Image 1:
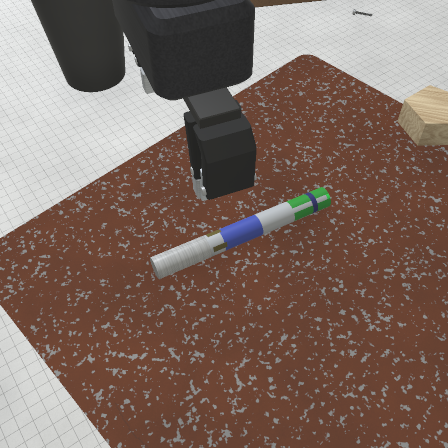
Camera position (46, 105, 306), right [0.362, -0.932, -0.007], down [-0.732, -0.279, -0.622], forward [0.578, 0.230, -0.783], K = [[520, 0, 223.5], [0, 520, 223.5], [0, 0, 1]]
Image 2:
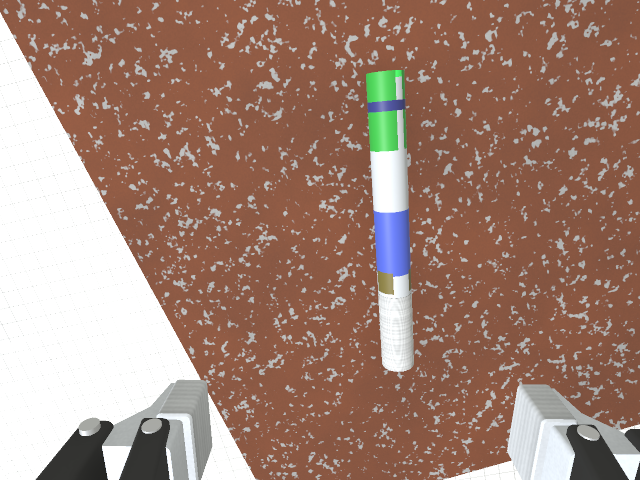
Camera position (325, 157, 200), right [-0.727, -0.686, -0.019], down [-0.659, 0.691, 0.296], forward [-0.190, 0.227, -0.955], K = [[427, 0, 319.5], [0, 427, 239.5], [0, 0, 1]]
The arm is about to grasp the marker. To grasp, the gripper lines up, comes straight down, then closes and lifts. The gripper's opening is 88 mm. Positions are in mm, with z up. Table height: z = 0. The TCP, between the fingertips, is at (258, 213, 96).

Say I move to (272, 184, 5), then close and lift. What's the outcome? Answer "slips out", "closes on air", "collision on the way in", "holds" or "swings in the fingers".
holds

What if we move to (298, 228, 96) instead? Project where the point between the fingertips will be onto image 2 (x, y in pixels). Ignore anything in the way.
(223, 366)

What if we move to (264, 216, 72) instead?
(337, 364)

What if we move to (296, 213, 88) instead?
(267, 322)

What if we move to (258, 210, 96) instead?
(368, 411)
